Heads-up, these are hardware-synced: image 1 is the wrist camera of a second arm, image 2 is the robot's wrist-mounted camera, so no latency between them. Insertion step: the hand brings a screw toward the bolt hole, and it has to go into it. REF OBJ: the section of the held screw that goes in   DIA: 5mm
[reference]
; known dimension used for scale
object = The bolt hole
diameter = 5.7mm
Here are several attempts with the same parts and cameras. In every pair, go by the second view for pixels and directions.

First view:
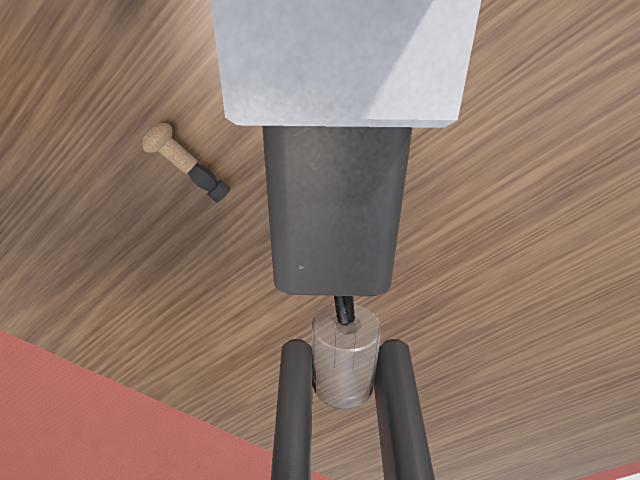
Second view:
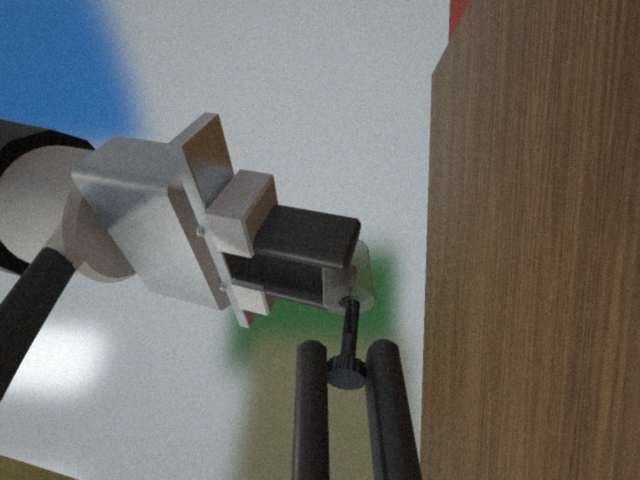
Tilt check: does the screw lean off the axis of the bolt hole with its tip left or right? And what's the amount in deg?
right, 8°
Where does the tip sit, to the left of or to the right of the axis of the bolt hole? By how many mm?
right, 1 mm

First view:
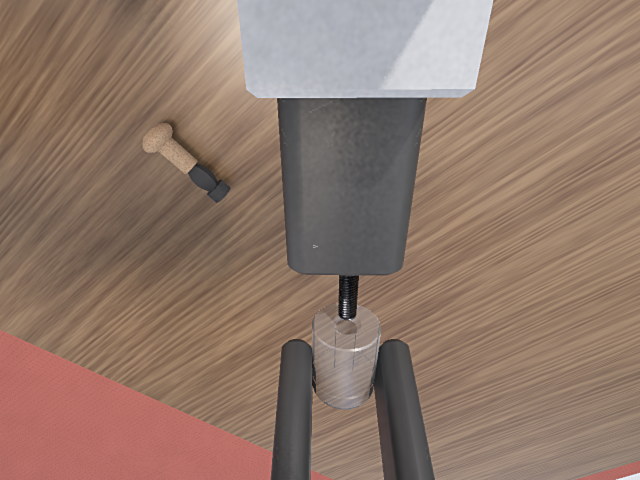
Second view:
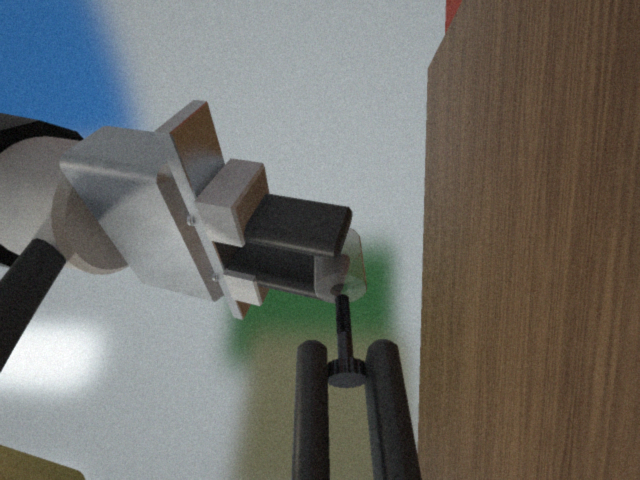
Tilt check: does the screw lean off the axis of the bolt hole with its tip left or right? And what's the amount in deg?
right, 1°
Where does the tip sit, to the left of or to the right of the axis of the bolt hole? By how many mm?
0 mm
